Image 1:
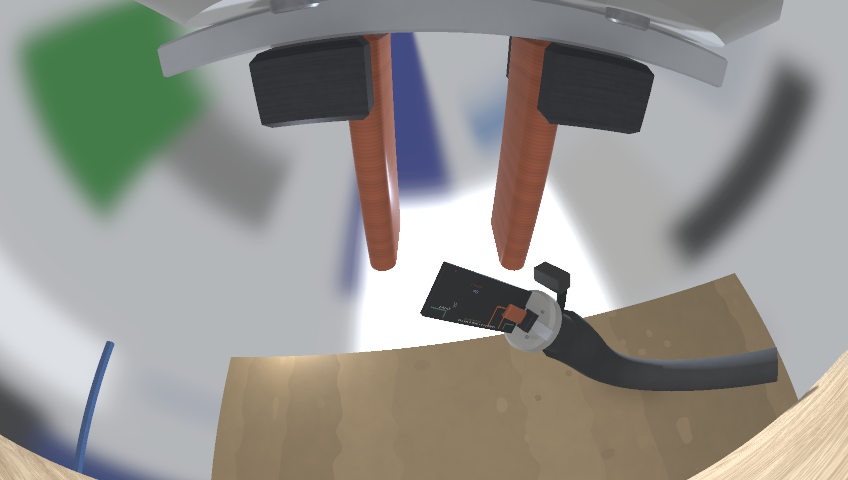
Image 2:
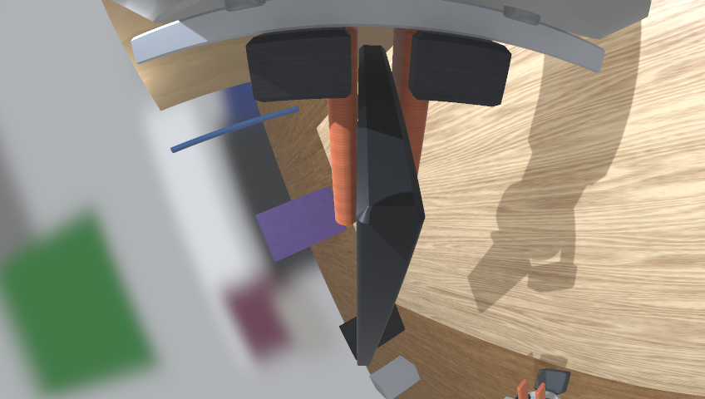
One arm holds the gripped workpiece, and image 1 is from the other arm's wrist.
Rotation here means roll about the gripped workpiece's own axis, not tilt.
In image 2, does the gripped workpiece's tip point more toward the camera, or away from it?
away
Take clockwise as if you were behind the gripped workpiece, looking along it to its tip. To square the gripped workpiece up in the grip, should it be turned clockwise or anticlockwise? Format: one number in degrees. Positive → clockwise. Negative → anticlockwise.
-1
